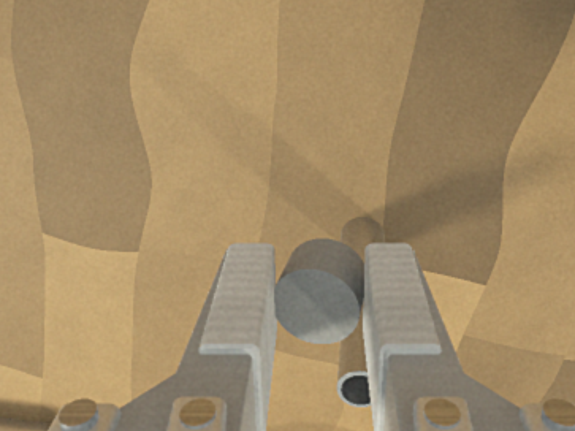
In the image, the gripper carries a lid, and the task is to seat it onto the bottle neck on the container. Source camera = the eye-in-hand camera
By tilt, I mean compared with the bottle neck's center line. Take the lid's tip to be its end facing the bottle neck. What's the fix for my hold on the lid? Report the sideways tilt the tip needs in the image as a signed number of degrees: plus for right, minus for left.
-8°
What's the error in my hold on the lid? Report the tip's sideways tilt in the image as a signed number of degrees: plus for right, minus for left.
8°
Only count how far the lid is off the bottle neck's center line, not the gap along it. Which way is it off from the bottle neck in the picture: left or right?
Left
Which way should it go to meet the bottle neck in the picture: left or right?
Right
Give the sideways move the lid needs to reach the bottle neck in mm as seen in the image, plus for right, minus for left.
+9.4 mm
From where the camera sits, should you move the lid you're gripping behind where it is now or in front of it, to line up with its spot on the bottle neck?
Behind
